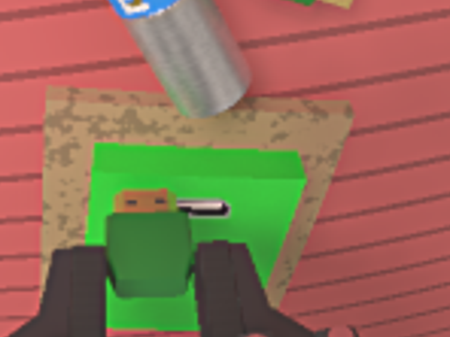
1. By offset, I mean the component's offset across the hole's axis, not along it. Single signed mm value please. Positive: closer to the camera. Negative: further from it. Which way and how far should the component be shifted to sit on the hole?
-9

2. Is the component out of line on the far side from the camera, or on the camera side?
On the camera side, 9 mm.

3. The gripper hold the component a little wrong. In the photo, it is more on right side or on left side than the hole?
Left side

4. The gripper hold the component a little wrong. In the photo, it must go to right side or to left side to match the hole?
Right side
